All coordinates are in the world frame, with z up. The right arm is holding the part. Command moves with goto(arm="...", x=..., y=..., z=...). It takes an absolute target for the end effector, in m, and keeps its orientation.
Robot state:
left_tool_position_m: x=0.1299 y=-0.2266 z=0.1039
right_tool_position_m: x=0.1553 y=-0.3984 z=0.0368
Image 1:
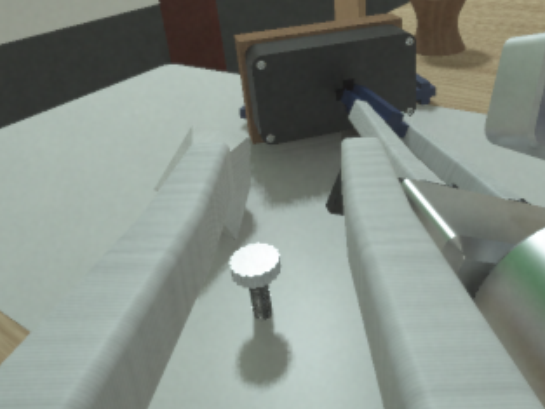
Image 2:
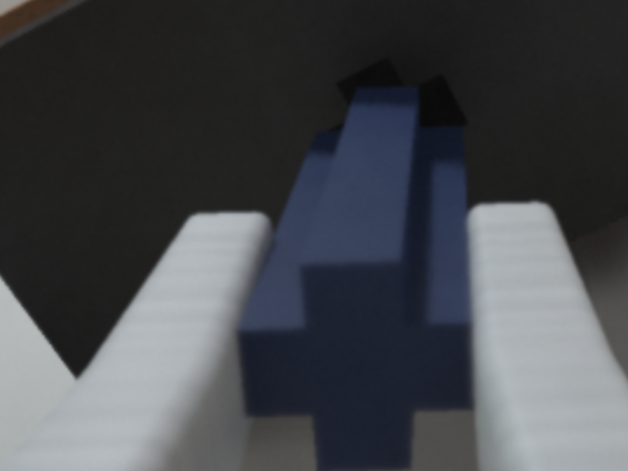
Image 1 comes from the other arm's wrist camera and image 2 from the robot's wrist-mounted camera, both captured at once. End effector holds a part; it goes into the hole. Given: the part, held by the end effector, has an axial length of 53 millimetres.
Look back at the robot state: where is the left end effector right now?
x=0.1299 y=-0.2266 z=0.1039
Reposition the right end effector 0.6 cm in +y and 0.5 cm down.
goto(arm="right", x=0.1553, y=-0.3924, z=0.0318)
